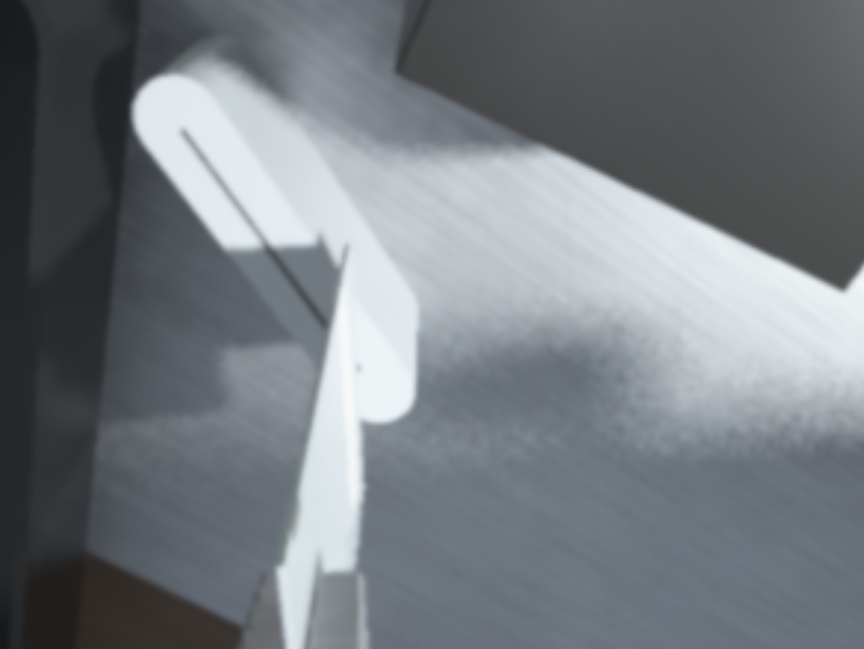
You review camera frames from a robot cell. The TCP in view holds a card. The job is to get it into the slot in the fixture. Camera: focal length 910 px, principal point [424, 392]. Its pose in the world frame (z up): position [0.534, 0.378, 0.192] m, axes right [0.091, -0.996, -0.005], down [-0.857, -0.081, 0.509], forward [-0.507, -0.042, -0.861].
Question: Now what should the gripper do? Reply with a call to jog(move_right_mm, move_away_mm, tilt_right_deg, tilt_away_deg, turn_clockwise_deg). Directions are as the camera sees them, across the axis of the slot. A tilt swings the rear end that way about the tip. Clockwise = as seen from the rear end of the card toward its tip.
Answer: jog(-19.2, -19.3, 0, 0, -31)

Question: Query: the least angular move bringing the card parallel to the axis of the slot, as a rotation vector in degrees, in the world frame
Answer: [0, 0, 0]

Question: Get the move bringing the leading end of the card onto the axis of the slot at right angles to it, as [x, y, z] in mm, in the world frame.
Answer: [22.5, 15.4, 0.0]

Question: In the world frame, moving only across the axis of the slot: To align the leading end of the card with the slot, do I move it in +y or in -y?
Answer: +y

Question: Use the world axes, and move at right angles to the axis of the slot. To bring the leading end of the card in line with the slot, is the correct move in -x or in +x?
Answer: +x

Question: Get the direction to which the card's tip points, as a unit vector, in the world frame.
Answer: [0.00, 0.00, -1.00]
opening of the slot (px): [276, 259]
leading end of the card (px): [355, 374]
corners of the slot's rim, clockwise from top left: [181, 136], [187, 132], [360, 366], [354, 369]
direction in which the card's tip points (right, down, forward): [0.01, -0.51, 0.86]
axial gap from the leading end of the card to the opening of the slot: 0.1 mm
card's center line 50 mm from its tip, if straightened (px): [331, 542]
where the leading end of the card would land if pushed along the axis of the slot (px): [355, 373]
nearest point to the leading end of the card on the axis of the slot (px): [276, 259]
